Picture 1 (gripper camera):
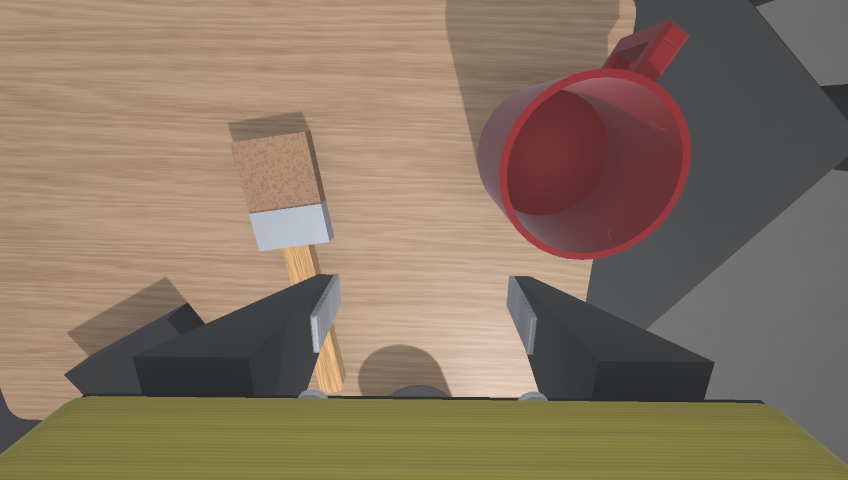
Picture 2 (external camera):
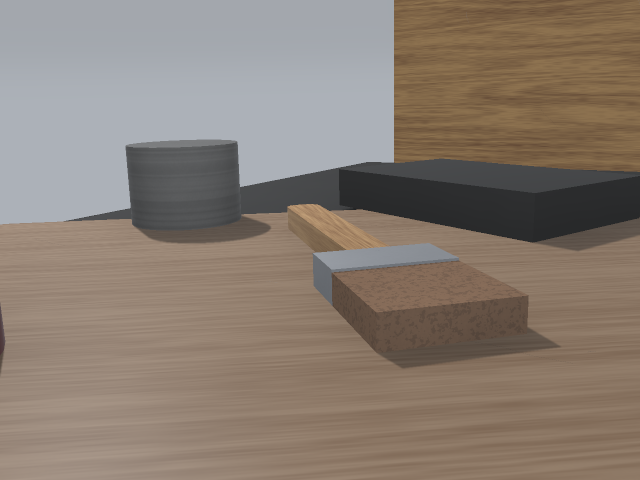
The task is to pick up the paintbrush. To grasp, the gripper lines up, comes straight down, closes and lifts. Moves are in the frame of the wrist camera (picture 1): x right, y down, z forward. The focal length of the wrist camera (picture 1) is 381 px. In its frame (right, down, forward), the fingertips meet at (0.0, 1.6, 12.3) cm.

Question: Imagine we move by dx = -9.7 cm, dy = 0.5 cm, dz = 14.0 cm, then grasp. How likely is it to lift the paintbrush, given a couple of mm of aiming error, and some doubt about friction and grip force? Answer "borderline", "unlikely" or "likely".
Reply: likely

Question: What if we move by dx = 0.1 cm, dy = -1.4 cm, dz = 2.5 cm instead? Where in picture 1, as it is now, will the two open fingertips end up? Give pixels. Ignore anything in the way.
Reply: (355, 243) and (495, 244)

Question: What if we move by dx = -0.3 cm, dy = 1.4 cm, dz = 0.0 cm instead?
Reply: (332, 332) and (499, 334)

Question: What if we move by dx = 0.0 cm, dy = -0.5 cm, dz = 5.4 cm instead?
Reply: (365, 262) and (482, 263)

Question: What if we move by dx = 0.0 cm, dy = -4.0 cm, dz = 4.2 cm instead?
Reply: (361, 185) and (486, 186)

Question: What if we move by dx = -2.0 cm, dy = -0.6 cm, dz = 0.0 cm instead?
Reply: (279, 268) and (446, 270)

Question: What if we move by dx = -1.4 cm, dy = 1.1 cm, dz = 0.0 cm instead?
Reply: (295, 321) and (462, 323)

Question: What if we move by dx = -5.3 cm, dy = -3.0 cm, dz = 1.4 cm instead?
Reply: (200, 199) and (351, 200)

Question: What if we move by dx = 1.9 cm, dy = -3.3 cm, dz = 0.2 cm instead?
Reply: (399, 188) and (564, 190)
